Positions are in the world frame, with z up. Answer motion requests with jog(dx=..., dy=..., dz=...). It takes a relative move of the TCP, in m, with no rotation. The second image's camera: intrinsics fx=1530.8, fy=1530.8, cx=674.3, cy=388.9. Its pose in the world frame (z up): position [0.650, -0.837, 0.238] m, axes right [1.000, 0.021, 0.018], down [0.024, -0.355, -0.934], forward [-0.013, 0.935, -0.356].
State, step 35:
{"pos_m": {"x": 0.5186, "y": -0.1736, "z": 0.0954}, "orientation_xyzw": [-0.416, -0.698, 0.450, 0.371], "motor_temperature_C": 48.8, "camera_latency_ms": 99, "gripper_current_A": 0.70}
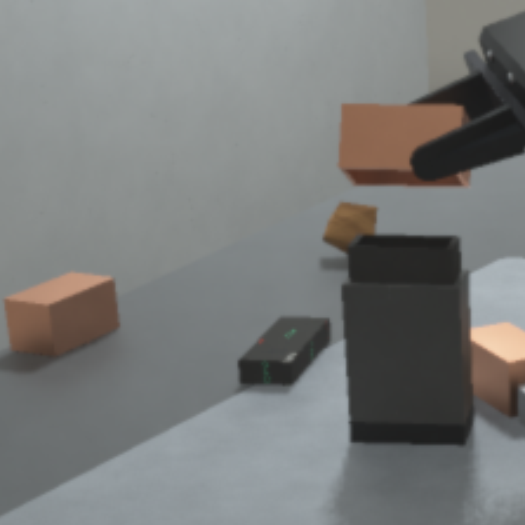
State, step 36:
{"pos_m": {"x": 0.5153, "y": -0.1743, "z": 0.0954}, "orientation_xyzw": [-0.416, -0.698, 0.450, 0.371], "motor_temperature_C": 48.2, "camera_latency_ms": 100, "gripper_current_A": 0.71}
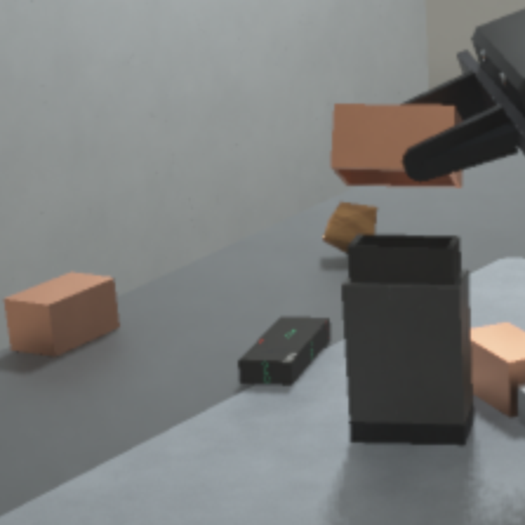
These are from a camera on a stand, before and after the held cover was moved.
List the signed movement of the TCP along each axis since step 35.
{"x": -0.0033, "y": -0.0007, "z": 0.0000}
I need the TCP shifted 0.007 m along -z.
jog(dx=0.0000, dy=0.0000, dz=-0.0070)
